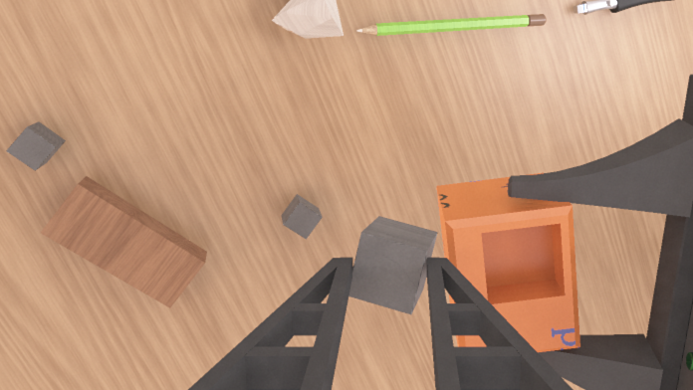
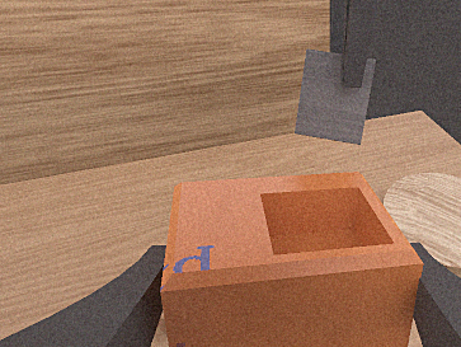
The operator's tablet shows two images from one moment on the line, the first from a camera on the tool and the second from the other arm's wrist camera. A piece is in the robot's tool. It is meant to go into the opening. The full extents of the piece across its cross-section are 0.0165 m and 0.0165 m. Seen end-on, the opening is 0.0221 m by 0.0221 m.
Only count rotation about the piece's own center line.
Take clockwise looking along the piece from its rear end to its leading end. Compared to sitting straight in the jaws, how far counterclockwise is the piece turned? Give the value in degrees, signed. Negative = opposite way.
-13.4
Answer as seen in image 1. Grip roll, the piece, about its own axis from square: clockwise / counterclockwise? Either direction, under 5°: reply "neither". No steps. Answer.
clockwise
